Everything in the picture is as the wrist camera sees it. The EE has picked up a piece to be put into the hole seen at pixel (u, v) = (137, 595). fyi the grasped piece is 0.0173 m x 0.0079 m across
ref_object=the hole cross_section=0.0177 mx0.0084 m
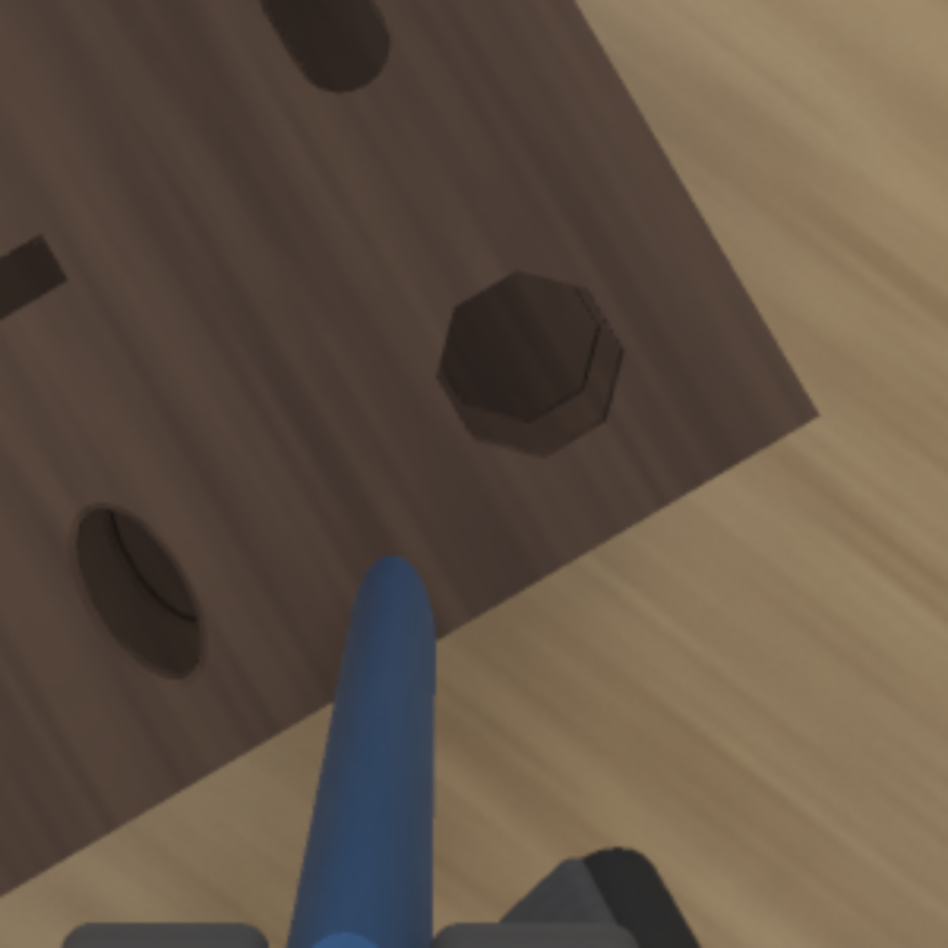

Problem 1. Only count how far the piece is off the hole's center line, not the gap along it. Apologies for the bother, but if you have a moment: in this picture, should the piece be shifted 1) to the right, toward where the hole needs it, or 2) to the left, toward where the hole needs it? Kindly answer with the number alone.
2
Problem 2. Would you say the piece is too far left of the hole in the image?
No
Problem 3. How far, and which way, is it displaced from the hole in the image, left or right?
23.3 mm right
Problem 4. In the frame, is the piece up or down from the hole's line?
It's down from the line in the frame.
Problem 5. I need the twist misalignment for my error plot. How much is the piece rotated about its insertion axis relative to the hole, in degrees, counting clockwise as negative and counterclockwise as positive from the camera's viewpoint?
-31°
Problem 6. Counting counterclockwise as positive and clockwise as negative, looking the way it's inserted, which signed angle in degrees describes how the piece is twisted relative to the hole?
-31°
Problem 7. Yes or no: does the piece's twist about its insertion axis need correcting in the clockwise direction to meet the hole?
No
